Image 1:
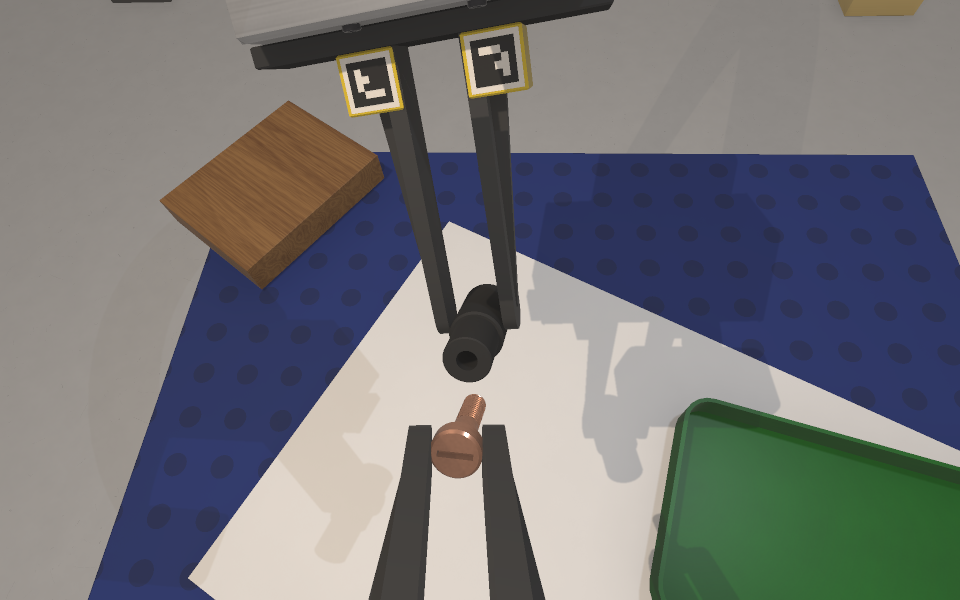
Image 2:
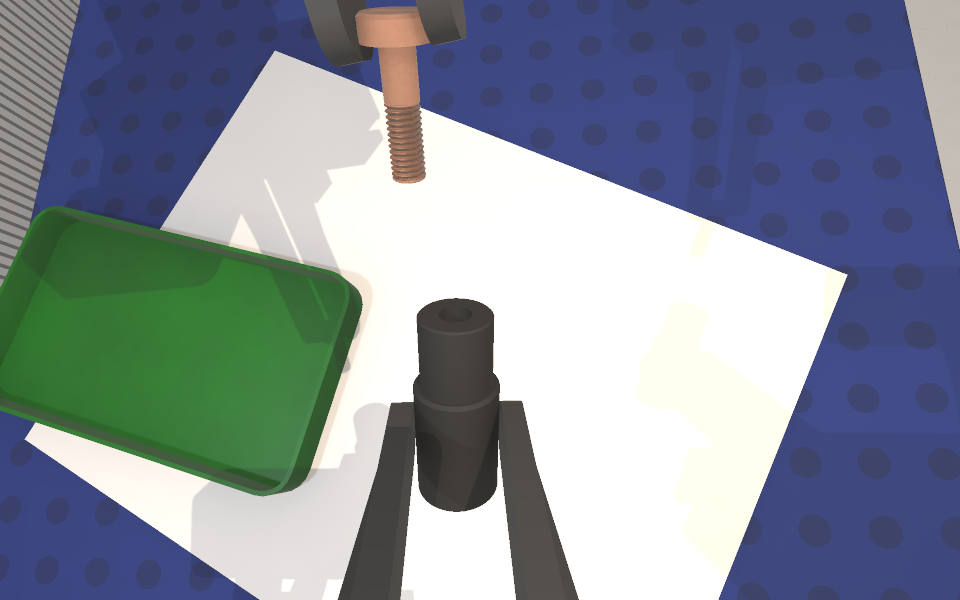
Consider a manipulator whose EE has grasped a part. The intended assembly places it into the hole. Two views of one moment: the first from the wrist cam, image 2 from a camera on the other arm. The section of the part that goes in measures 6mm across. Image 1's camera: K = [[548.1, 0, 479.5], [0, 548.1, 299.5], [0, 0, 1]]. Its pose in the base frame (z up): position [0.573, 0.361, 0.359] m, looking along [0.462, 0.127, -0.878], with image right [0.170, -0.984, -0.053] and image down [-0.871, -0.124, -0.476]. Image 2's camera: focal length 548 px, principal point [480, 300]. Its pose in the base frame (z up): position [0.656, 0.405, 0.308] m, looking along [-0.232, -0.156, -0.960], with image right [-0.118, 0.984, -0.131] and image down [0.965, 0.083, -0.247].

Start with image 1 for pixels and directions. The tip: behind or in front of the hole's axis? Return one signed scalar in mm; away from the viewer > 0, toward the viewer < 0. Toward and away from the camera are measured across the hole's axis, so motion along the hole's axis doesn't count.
-4.7
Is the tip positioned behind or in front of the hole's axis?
In front
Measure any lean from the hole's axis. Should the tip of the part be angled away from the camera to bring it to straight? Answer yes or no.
no
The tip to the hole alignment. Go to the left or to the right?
Left
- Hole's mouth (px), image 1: [466, 360]
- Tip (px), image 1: [474, 404]
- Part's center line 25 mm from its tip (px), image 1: [455, 453]
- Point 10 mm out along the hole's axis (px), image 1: [460, 376]
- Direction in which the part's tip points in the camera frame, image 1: [0.15, -0.23, 0.96]
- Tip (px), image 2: [409, 177]
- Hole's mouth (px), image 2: [455, 314]
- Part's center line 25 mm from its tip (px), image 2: [394, 17]
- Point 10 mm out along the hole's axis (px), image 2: [454, 268]
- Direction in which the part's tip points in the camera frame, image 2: [0.02, 0.83, 0.56]
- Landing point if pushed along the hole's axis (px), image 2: [416, 318]
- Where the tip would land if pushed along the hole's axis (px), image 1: [490, 355]
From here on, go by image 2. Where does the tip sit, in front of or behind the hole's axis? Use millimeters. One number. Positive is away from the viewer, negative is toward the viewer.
-1.1
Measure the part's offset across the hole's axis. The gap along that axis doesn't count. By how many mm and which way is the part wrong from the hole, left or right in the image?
7.7 mm left
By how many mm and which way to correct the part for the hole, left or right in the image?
7.7 mm right
